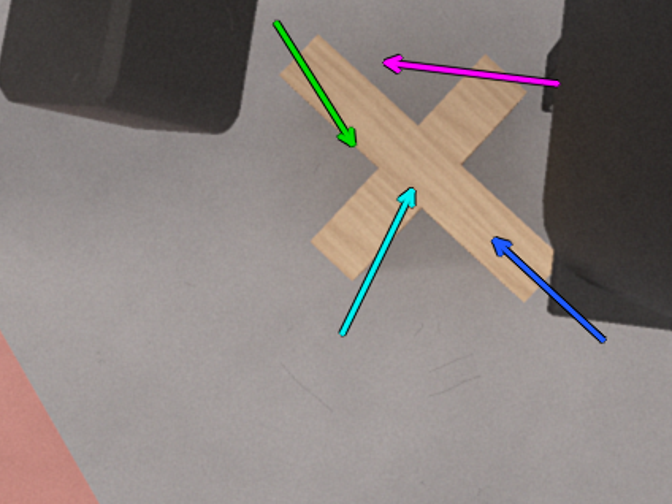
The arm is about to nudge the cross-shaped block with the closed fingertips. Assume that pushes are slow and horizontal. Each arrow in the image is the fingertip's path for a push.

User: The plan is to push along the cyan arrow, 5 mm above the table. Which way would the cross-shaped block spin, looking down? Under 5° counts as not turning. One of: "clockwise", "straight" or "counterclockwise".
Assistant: clockwise
